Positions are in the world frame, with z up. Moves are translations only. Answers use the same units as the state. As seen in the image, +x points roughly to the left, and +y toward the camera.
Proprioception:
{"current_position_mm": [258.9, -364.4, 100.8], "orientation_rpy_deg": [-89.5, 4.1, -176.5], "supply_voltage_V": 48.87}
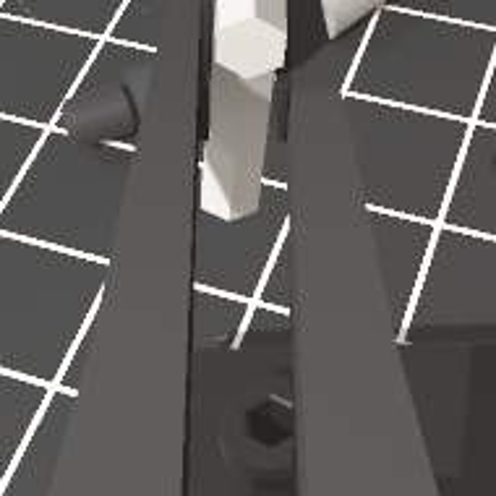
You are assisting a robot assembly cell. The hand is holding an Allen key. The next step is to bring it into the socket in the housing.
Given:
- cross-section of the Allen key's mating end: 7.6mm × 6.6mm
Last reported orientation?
[-89.5, 4.1, -176.5]
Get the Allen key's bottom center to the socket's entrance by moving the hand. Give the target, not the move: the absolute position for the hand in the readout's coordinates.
[256.2, -365.8, 46.9]
